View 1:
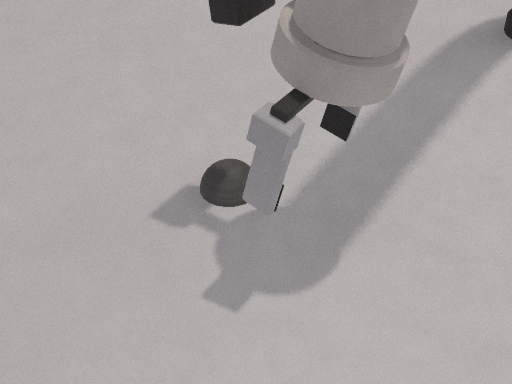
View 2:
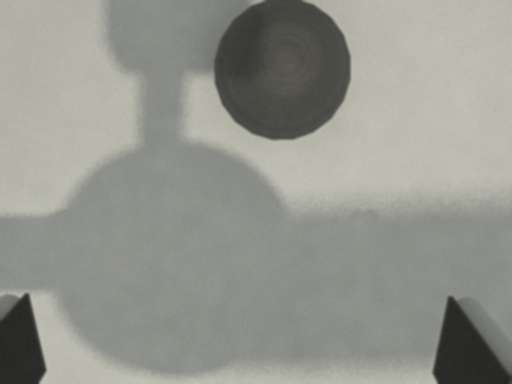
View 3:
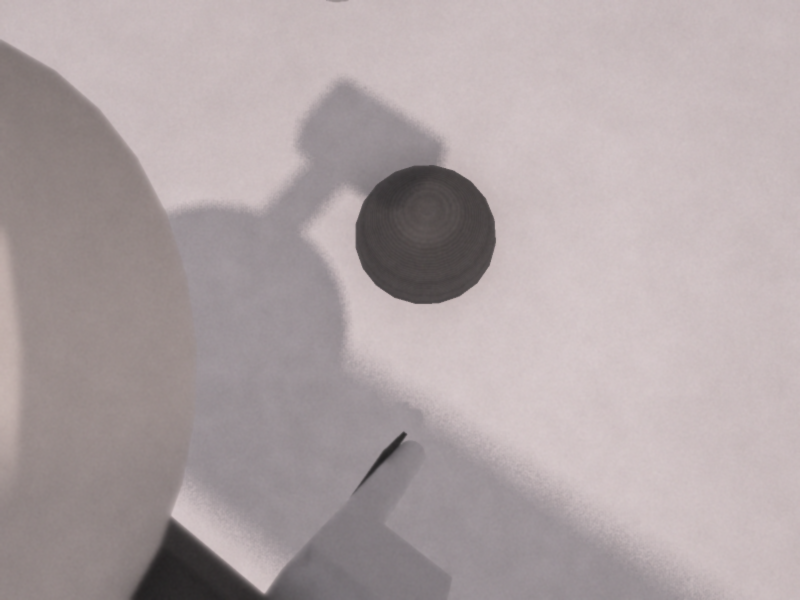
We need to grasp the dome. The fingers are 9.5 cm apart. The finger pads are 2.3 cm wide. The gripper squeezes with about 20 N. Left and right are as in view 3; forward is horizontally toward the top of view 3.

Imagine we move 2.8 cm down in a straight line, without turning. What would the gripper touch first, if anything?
Nothing
